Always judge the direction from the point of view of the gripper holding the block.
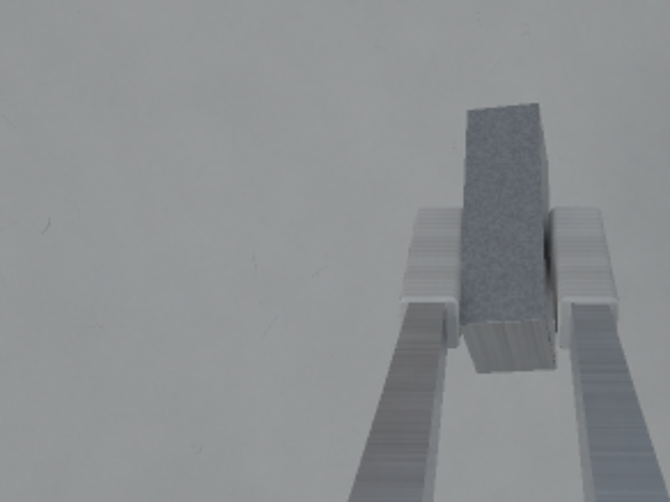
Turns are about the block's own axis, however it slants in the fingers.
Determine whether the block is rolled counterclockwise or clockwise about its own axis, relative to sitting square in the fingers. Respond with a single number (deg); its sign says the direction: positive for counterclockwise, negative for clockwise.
8
